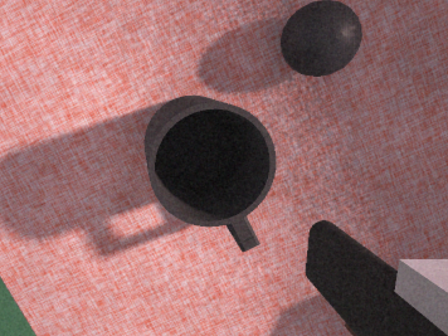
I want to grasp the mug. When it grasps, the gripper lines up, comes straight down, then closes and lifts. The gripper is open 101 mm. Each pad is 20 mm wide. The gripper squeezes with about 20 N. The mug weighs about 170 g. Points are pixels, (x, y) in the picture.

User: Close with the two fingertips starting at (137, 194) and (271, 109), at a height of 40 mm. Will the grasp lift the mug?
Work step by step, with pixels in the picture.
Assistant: Way in: clear.
The fingers overlap it by 35 mm from their tips.
Width at the pads: 69 mm
Once gripped, the pads press on it head-on.
Weight: about 170 g
Center of mass: (202, 159), 7 mm horizontally from the middle of where it's gripped
The pads can hold that.
Answer: Yes.
